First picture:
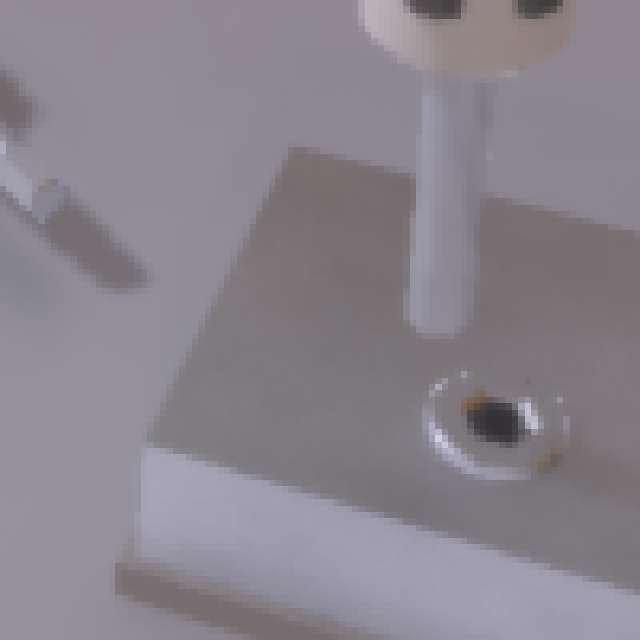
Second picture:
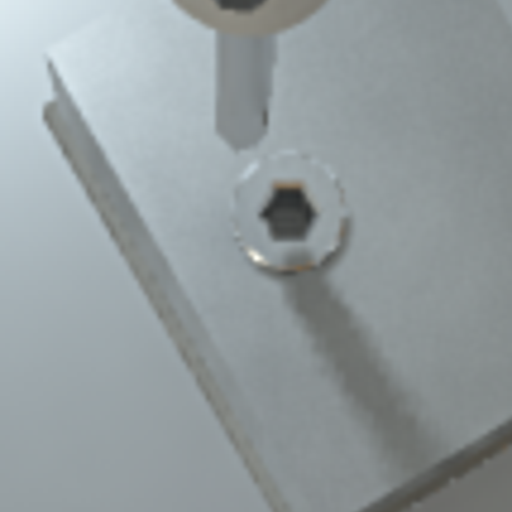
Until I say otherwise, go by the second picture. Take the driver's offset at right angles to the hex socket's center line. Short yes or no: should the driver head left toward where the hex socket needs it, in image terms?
No

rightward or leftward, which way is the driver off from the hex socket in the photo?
leftward

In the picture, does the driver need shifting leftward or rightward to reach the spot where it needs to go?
It needs shifting rightward.

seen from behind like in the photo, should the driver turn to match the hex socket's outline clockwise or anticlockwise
clockwise

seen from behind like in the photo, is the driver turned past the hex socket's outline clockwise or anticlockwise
anticlockwise

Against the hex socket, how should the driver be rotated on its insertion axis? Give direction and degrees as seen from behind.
Clockwise 14°

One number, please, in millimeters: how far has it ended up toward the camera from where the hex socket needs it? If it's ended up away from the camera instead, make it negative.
-4.7 mm

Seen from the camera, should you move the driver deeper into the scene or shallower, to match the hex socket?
Shallower

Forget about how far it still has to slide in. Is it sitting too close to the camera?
No

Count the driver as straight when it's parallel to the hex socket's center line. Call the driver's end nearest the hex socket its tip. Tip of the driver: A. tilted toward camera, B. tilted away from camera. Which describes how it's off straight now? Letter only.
A

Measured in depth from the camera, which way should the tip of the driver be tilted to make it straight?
Away from the camera
